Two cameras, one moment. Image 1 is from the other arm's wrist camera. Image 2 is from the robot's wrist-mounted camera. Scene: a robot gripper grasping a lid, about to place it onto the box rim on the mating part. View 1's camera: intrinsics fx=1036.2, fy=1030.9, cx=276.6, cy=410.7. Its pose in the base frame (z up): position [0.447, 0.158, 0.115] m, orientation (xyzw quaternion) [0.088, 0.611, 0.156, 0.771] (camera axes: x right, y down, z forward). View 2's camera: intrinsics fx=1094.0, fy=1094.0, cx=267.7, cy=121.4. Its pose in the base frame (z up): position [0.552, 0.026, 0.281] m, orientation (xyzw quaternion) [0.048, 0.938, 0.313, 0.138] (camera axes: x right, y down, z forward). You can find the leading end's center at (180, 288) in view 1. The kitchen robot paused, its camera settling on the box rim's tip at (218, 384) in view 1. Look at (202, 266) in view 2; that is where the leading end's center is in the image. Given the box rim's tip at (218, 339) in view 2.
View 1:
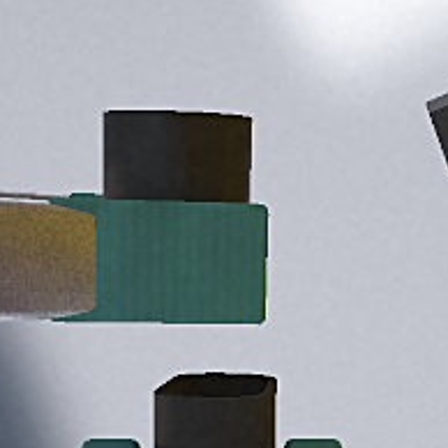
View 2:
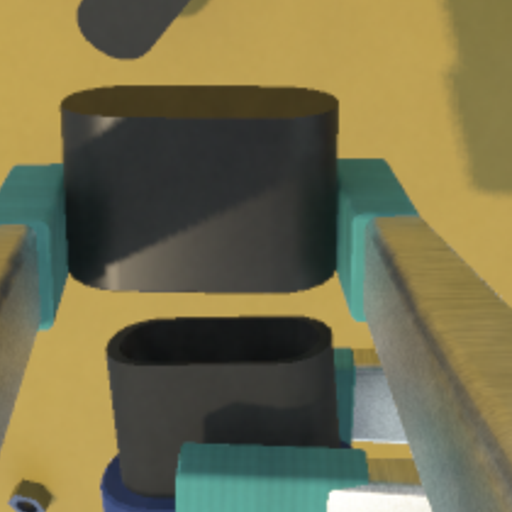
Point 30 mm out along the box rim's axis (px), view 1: (221, 202)
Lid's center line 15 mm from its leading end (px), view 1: (181, 196)
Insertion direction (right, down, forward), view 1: [-0.02, 0.99, 0.14]
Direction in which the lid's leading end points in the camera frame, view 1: [-0.03, 0.98, 0.22]
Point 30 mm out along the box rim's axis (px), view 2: (202, 169)
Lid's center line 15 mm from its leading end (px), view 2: (201, 175)
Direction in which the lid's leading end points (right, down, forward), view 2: [0.00, 0.97, 0.24]
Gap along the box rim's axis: 15.9 mm
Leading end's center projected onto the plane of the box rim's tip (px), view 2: (211, 357)
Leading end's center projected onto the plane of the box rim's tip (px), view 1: (179, 383)
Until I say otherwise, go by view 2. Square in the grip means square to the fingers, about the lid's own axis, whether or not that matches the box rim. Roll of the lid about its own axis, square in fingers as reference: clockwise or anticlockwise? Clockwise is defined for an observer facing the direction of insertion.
Clockwise
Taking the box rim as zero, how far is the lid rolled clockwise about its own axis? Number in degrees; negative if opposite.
-5
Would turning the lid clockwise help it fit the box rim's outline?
Yes.
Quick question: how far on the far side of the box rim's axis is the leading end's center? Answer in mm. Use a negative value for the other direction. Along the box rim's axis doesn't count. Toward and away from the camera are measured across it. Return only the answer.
-6.4
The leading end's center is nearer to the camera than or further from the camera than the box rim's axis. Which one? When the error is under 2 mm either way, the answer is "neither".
Nearer
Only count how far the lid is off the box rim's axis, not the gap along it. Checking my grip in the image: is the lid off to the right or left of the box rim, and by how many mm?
Left, 1.4 mm
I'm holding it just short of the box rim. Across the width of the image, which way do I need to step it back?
To the right.
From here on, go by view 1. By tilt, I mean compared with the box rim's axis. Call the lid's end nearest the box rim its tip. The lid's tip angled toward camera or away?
away
